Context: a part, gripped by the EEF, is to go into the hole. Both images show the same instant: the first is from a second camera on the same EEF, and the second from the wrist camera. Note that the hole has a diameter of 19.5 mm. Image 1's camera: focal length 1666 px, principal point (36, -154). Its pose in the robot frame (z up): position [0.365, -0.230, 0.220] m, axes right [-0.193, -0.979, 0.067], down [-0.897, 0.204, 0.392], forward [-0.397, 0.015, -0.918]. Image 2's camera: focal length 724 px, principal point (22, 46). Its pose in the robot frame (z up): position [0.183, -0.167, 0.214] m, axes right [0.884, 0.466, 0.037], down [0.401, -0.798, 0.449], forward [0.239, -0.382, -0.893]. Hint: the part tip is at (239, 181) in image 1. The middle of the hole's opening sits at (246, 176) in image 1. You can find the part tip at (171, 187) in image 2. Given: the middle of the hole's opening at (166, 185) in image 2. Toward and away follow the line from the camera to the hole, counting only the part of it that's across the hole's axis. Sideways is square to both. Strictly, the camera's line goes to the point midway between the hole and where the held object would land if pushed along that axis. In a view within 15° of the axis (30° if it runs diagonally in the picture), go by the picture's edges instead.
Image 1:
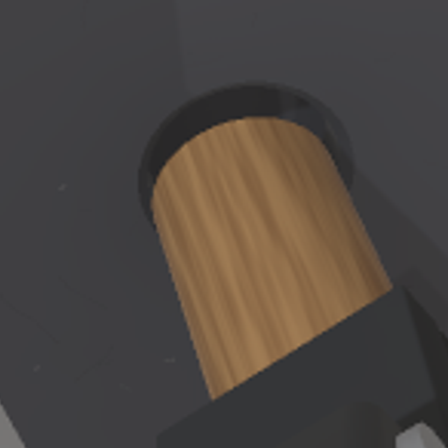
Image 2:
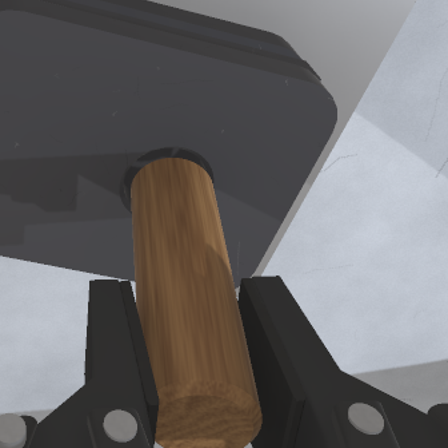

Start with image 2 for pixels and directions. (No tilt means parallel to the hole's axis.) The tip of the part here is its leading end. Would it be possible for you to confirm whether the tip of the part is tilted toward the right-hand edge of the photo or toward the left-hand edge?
It is tilted toward the right-hand edge.
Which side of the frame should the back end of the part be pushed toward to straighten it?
Right
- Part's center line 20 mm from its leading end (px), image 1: (297, 328)
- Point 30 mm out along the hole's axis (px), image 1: (312, 381)
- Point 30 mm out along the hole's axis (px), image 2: (199, 282)
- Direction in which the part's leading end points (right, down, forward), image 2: [0.10, -0.45, 0.89]
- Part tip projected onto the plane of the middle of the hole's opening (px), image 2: (170, 183)
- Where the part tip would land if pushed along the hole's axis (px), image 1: (237, 174)
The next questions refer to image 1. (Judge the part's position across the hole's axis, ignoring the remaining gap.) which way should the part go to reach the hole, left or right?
right
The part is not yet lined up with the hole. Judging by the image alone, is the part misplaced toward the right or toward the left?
Toward the left
